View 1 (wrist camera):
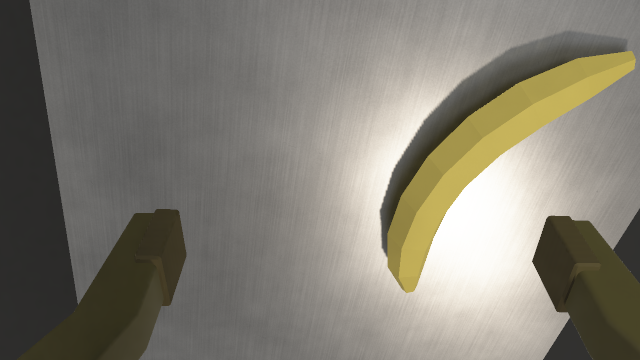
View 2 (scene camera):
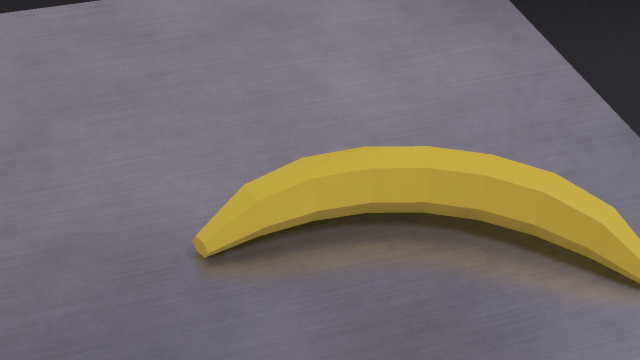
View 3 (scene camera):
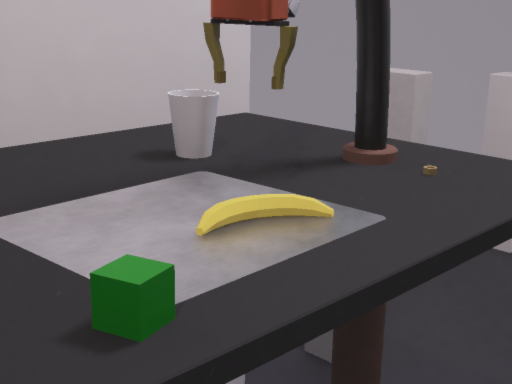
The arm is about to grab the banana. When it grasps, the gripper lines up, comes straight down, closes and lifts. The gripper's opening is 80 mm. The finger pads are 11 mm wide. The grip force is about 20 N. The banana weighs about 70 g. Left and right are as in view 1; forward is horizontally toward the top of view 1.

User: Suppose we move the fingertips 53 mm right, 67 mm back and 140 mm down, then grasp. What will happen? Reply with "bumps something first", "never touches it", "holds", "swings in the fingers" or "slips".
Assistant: holds
